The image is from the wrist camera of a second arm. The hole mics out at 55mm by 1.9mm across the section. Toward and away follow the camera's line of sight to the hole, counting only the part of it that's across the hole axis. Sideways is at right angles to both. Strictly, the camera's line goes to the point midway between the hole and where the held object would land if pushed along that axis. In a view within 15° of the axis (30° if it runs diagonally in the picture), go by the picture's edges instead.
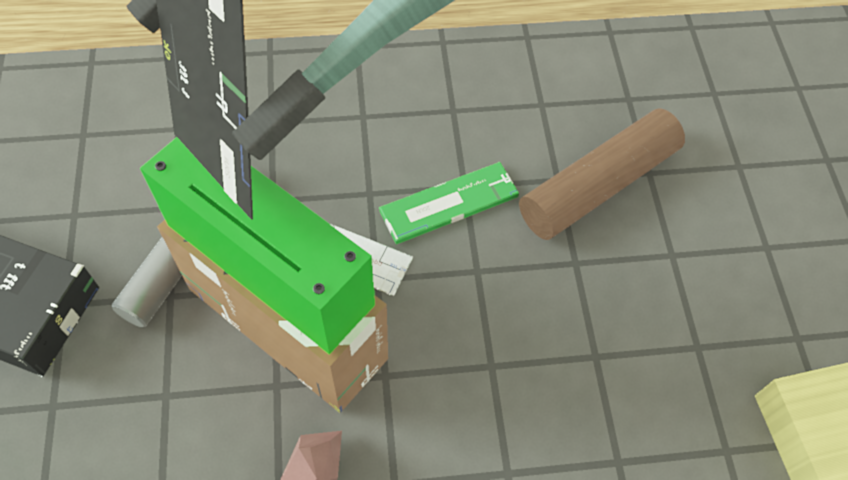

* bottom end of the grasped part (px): (212, 175)
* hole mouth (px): (243, 226)
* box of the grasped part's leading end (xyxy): [176, 136, 251, 218]
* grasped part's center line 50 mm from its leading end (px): (201, 58)
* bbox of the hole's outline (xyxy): [189, 184, 300, 271]
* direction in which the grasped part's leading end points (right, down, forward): [-0.12, 0.68, 0.72]
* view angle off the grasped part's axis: 48°
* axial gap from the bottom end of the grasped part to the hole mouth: 8.1 mm
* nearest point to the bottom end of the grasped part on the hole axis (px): (240, 215)
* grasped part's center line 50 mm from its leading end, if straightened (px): (179, 85)
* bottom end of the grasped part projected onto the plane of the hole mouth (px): (216, 187)

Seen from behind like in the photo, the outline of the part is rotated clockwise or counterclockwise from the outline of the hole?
clockwise

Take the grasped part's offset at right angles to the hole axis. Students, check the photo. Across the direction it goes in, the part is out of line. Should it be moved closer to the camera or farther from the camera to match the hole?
Closer

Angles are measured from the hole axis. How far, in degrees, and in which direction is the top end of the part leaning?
10° to the right

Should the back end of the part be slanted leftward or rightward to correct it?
It should be slanted leftward.

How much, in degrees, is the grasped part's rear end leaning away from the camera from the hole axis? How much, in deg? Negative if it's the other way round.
12

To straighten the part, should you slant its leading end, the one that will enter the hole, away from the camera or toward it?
away
